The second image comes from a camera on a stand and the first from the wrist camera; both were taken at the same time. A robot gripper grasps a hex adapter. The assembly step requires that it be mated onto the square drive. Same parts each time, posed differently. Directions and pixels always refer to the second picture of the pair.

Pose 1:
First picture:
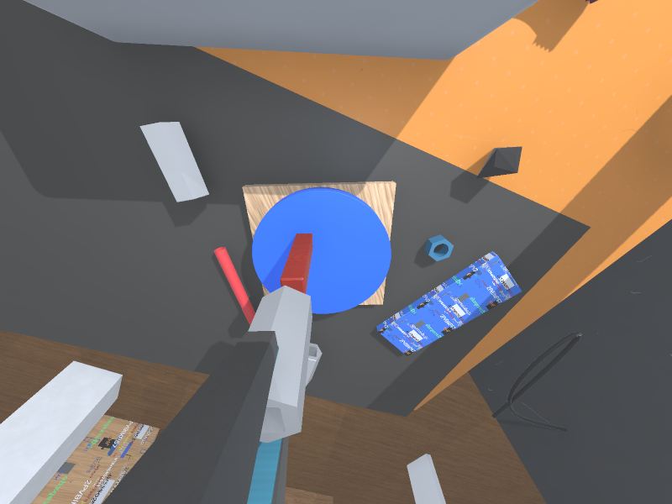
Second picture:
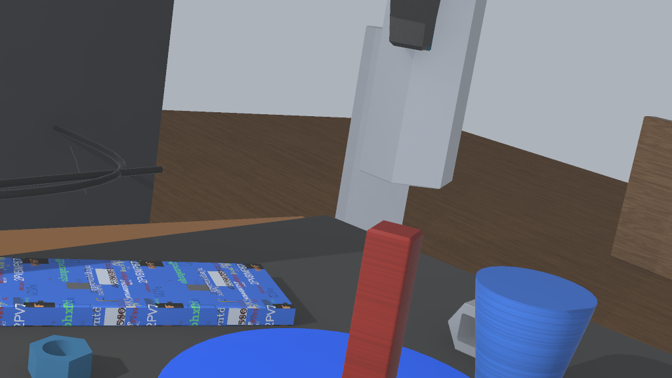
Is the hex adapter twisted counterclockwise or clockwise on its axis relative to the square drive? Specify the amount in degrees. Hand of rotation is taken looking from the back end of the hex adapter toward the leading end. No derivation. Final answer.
0°

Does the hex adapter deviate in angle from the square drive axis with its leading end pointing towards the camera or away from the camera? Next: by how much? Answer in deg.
0°
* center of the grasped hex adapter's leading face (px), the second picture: [405, 176]

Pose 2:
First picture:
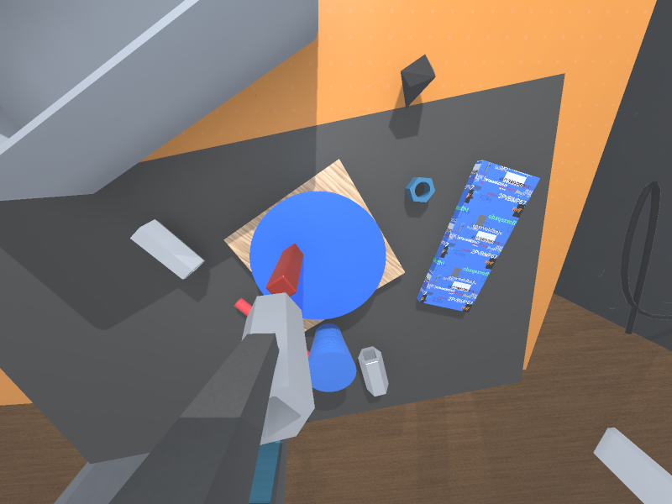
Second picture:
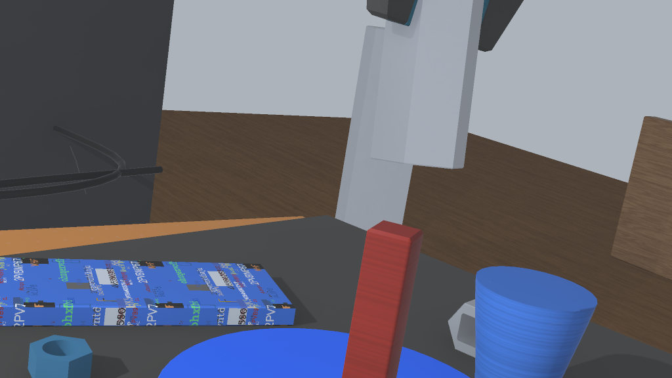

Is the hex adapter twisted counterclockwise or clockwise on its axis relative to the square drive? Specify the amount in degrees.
clockwise, 1°

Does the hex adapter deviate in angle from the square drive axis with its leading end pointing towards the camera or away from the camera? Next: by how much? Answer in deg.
towards, 8°
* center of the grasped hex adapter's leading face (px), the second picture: [417, 163]

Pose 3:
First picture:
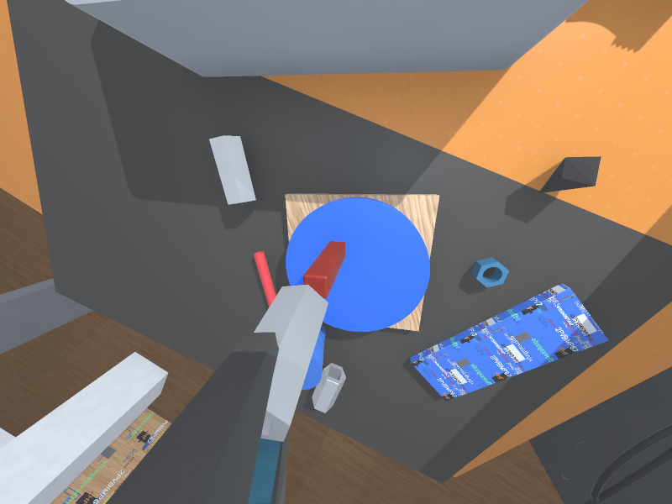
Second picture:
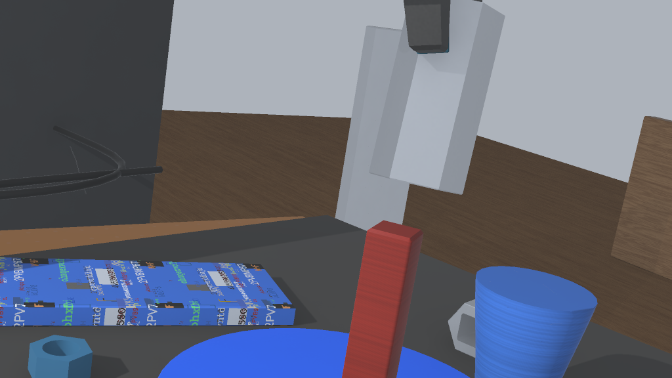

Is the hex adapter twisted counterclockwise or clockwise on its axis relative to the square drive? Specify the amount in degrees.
clockwise, 18°

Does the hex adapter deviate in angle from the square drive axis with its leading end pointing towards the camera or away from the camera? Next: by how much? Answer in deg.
towards, 11°
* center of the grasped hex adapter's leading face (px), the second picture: [415, 184]
